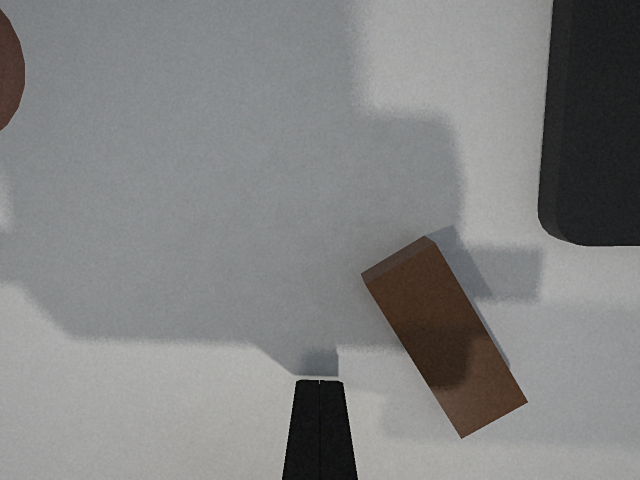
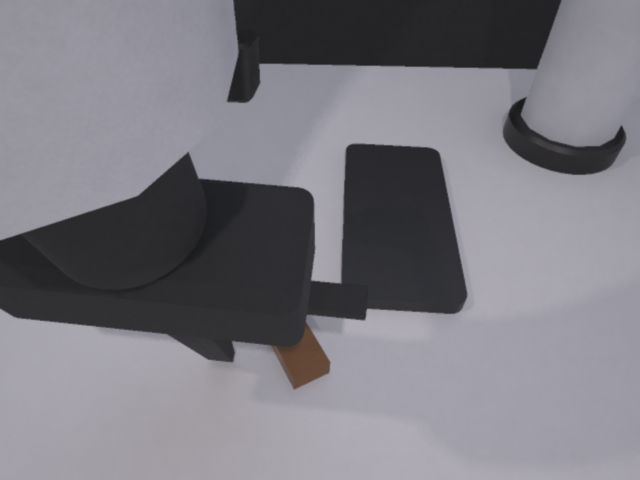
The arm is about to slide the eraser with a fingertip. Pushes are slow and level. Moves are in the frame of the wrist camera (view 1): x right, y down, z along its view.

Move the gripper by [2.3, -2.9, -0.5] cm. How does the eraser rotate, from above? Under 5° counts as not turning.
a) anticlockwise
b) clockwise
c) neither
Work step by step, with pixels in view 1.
The push goes from [319, 385] to [403, 284].
In view 1, it goes mostly up.
The center of mass is at [442, 336].
The push's line passes left of the center of mass.
Pushing up, left of the center of mass, turns it clockwise.
Answer: b
